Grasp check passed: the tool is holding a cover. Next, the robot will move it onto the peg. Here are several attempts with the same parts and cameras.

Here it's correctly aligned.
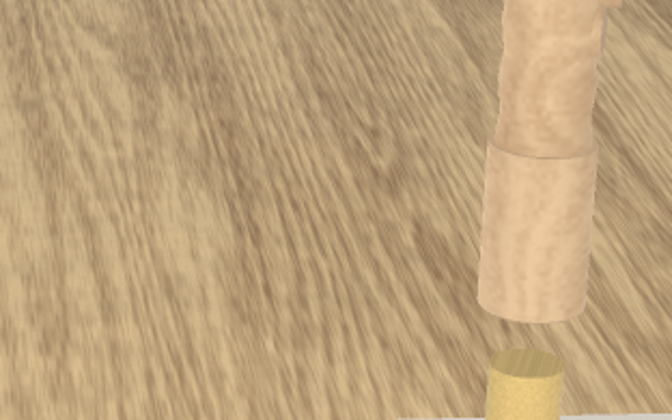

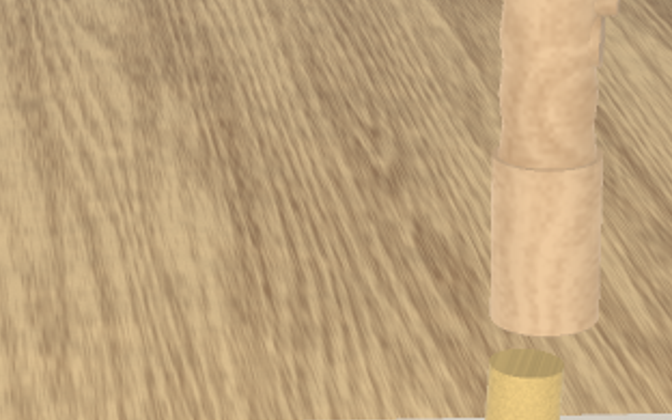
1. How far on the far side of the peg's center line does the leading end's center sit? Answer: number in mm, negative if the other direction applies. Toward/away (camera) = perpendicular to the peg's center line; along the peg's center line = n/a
-1.7
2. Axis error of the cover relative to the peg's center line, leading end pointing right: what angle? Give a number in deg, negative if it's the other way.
3
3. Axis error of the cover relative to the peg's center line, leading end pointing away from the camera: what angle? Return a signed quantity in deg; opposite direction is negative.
-1
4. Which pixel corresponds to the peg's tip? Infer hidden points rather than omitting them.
[526, 363]

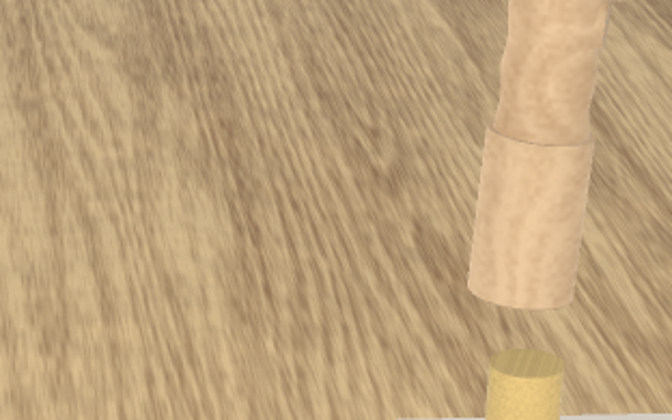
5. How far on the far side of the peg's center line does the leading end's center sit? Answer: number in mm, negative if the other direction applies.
5.3
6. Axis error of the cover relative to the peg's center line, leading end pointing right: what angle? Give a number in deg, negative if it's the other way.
-3
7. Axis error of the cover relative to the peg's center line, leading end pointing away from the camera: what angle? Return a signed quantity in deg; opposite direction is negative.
-3
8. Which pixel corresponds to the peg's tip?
[526, 363]

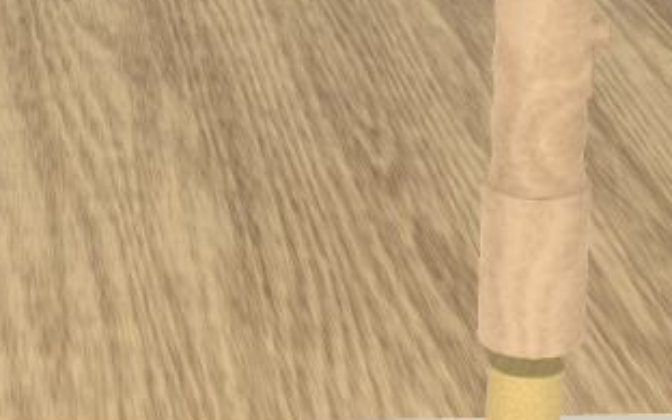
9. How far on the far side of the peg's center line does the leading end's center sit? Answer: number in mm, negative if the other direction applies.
2.2
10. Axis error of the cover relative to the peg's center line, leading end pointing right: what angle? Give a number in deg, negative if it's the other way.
2
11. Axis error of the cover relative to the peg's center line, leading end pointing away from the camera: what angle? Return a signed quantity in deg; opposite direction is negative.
2
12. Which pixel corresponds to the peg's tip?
[526, 363]

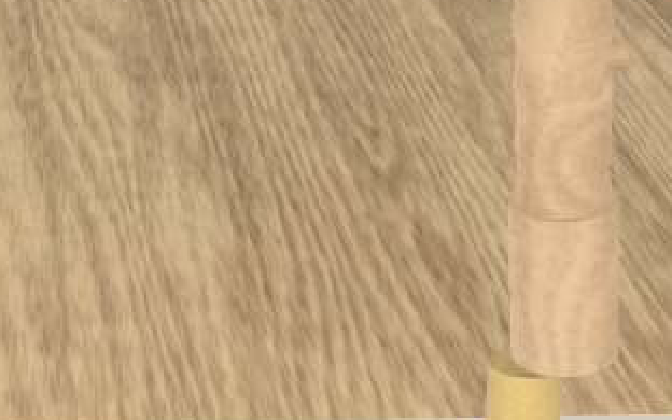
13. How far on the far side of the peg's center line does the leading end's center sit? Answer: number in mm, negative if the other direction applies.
0.4
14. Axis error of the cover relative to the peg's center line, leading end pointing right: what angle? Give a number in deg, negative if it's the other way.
4
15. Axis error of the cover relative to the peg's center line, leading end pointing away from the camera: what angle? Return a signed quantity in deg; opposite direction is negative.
5
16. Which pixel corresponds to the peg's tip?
[526, 363]

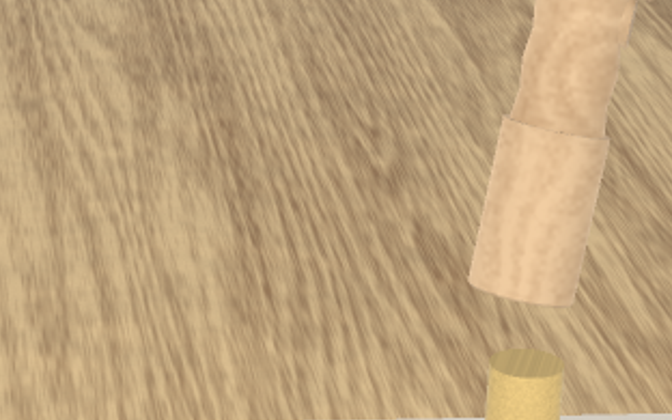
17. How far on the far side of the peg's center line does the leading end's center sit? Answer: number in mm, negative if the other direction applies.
1.3
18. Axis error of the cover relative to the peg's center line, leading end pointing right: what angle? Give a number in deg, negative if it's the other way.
-8
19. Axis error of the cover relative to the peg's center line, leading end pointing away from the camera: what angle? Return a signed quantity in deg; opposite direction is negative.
-12
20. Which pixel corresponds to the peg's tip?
[526, 363]
